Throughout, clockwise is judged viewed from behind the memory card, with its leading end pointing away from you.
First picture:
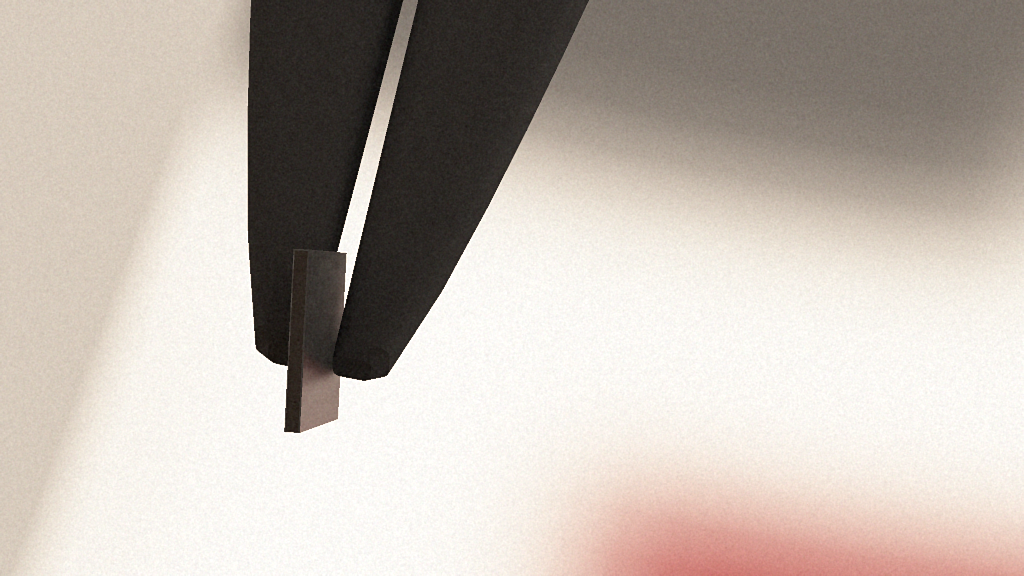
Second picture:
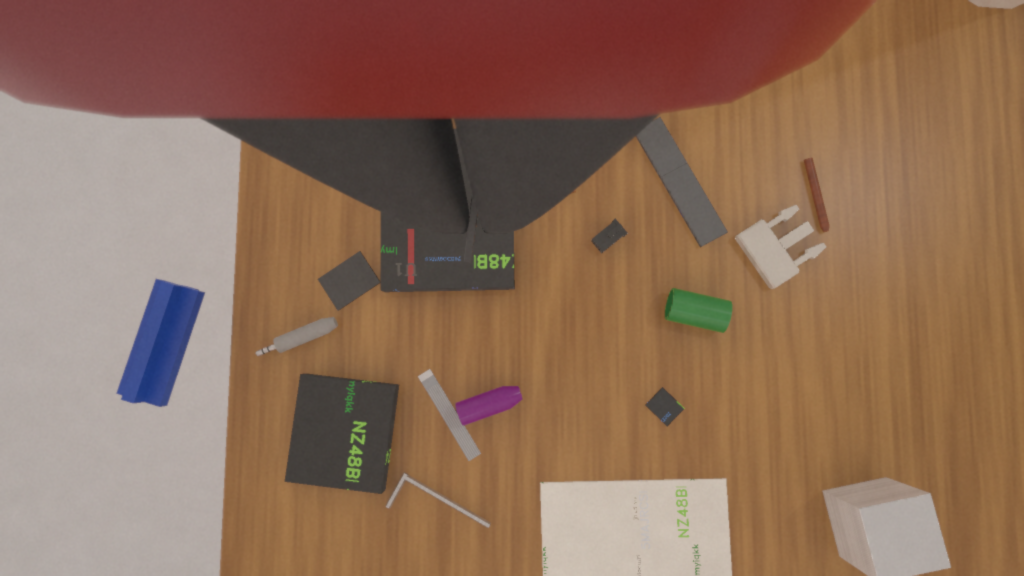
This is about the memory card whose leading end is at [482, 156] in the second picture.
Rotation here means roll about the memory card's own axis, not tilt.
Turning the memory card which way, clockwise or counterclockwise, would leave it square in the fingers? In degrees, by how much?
counterclockwise, 8 deg
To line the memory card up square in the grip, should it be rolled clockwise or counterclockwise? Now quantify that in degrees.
counterclockwise, 8 deg
